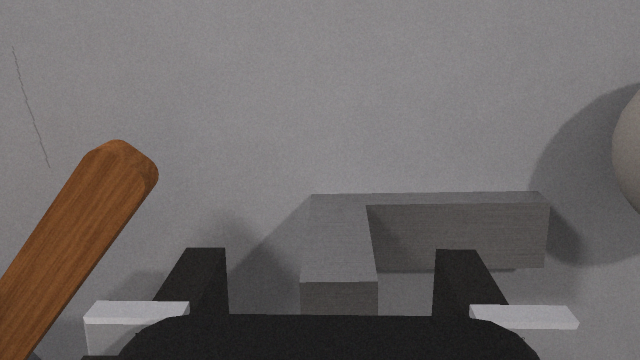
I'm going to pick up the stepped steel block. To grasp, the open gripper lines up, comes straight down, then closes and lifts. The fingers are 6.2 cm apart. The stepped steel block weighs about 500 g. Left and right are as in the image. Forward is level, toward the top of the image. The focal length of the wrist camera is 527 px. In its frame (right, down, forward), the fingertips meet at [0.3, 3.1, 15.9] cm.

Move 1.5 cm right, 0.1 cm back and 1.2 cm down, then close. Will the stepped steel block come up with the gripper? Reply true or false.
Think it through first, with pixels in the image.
Open fingertips: [281, 268] and [474, 270]
Their height above the table: 4.3 cm
Way in: clear.
The fingers overlap it by 3.0 cm from their tips.
Width at the pads: 2.0 cm
Once gripped, the pads press on it head-on.
Weight: about 500 g
Center of mass: [385, 251], 1.7 cm horizontally from the middle of where it's gripped
The pads can hold that.
Answer: true
